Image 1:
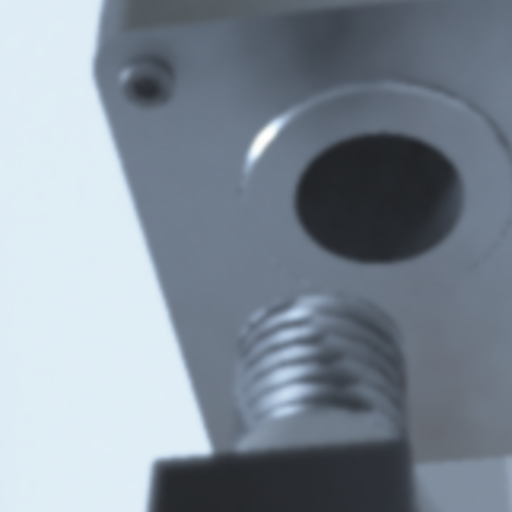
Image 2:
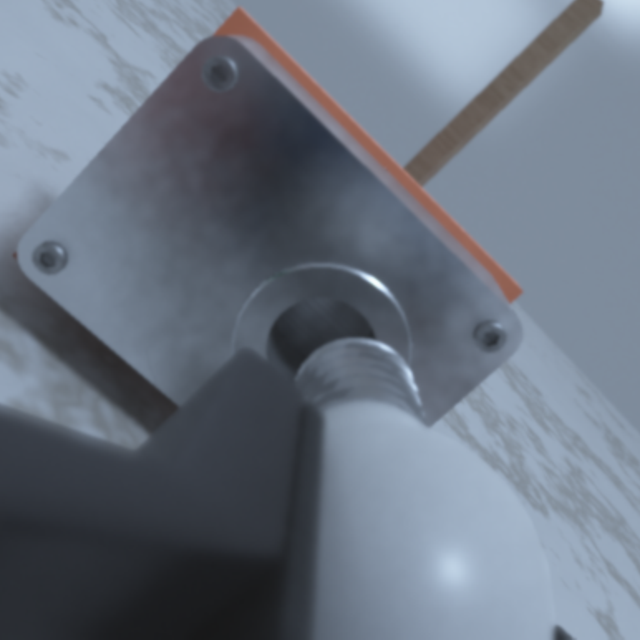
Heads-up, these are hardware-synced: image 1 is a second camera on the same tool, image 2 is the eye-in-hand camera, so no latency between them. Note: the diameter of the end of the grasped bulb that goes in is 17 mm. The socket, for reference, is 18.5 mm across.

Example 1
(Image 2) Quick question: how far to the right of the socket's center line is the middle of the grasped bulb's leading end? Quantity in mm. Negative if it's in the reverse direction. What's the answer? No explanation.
5.0

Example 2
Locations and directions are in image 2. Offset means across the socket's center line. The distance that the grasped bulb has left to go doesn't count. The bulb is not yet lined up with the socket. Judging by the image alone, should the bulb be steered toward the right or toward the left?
Toward the left

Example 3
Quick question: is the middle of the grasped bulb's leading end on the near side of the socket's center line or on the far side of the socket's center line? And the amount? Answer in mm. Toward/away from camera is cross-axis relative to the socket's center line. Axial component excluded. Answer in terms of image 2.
3.8 mm to the near side

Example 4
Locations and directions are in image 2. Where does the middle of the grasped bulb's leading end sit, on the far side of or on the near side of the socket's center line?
near side

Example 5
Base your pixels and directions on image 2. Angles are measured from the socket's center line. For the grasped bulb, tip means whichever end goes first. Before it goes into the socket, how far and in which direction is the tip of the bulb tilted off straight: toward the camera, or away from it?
4° toward the camera

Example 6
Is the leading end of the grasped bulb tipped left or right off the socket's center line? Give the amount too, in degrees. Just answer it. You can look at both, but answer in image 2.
3° left

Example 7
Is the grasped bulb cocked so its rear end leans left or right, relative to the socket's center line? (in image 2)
right

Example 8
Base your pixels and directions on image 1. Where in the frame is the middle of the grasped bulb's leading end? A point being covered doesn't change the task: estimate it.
(321,350)

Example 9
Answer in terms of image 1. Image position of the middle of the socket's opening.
(379,201)

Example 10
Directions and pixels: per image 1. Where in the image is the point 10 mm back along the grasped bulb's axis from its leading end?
(320,423)

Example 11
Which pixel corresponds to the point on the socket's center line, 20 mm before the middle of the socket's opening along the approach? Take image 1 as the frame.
(383,339)

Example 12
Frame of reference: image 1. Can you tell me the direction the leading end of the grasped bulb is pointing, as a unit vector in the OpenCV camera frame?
[0.00, -0.78, 0.62]

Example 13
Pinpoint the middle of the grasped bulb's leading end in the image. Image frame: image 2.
(353,390)

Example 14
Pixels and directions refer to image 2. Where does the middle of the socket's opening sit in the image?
(321,350)

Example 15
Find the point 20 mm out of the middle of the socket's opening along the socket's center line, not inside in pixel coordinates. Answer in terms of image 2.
(316,408)

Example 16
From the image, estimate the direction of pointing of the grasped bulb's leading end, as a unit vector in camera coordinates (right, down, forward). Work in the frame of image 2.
[-0.04, -0.32, 0.95]

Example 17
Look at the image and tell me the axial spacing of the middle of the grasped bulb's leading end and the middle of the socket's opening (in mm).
21.8

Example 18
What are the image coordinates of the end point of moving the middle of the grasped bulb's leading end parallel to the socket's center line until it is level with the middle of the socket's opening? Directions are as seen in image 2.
(352,330)

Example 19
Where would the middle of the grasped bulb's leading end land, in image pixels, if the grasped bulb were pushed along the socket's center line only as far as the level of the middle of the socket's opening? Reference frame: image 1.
(321,199)
